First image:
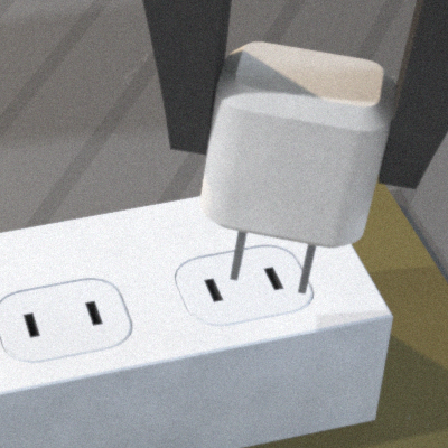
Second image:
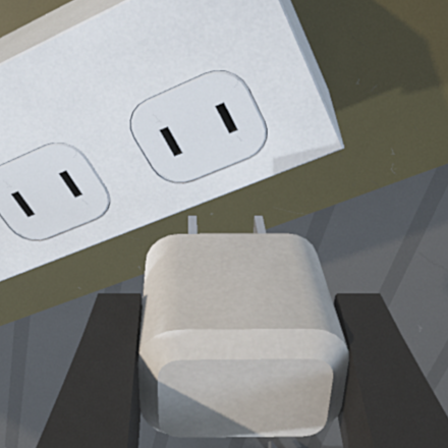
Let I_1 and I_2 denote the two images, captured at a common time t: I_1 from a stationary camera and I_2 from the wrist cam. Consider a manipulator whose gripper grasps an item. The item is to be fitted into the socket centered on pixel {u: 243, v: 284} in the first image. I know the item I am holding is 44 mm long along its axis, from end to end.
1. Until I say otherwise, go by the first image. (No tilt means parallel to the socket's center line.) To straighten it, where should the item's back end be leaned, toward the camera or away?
It should be leaned toward the camera.
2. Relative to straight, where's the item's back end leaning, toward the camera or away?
It's leaning away from the camera.
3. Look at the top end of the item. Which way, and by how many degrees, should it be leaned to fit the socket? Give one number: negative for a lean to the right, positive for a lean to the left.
+5°
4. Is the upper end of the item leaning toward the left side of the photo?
No
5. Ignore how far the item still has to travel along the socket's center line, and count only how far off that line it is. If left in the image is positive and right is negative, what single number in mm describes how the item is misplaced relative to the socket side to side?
-4.8 mm
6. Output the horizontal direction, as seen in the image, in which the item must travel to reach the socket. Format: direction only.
left
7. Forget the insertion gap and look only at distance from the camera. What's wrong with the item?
Too close to the camera.
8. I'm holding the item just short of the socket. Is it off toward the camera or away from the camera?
It's off toward the camera.
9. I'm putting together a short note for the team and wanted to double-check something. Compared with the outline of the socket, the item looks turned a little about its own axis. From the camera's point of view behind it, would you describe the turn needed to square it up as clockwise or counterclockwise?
Counterclockwise
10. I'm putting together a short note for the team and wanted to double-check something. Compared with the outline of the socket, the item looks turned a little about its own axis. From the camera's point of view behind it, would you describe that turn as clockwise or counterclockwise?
Clockwise
